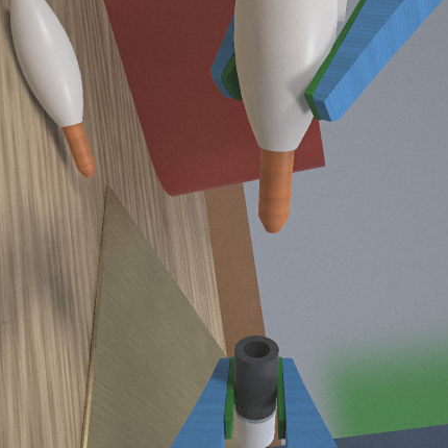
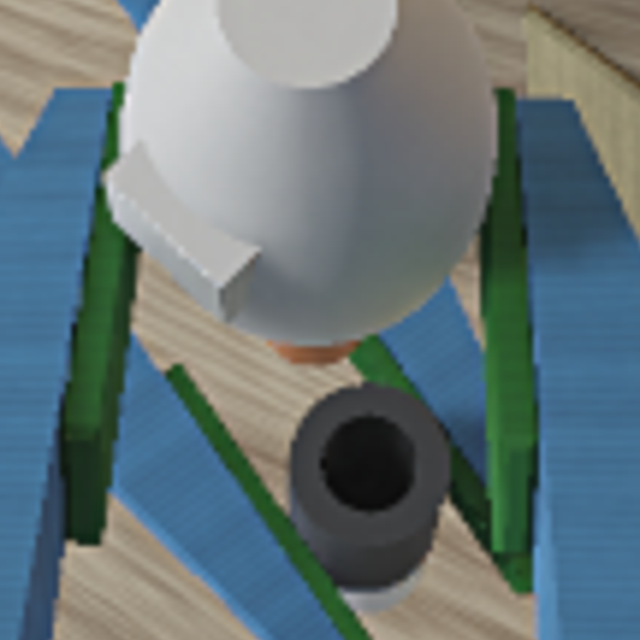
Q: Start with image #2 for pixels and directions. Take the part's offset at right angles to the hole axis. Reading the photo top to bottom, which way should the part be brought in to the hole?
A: Toward the bottom

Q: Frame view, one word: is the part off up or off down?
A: up

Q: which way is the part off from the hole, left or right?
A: left
